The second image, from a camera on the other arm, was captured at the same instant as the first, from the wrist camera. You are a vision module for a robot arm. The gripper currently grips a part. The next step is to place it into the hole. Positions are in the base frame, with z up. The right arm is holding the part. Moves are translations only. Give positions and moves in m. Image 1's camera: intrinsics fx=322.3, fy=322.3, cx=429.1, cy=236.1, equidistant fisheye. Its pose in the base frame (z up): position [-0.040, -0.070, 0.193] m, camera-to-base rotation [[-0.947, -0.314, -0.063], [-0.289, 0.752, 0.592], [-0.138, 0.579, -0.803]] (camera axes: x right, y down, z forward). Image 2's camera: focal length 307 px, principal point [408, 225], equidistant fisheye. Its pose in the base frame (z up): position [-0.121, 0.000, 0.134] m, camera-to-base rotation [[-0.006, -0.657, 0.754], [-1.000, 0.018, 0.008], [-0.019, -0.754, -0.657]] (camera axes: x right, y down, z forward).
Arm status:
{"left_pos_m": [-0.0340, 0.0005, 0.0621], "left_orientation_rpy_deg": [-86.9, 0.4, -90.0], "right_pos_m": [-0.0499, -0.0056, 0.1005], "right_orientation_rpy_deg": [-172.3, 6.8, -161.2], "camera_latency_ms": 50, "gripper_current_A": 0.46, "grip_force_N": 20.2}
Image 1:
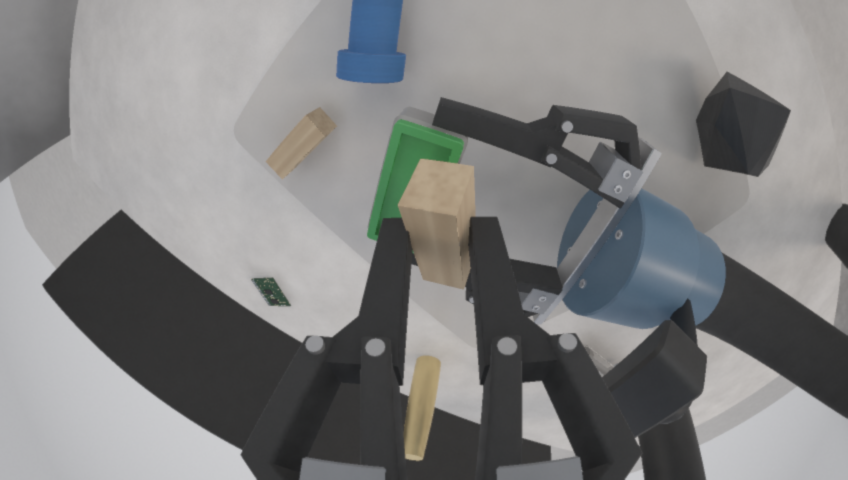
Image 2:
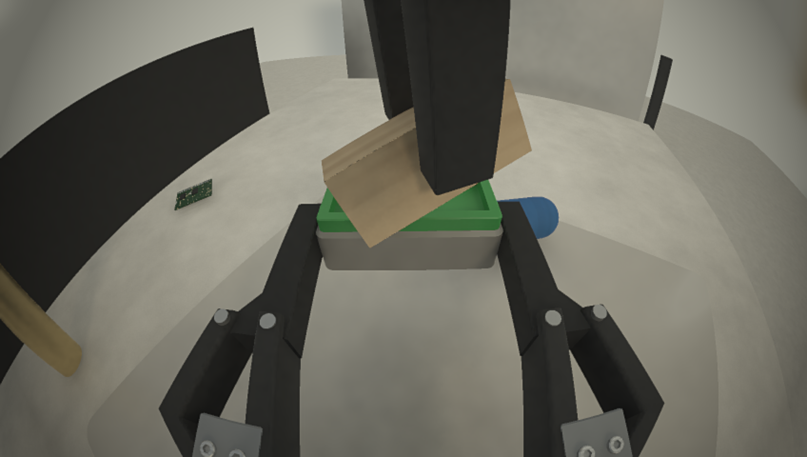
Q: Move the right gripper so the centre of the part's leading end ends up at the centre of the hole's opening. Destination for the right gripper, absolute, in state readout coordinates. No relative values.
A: [-0.0323, 0.0035, 0.0859]
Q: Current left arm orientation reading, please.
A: [-86.9, 0.4, -90.0]
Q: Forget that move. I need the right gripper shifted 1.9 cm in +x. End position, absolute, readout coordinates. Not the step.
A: [-0.0309, -0.0056, 0.1005]
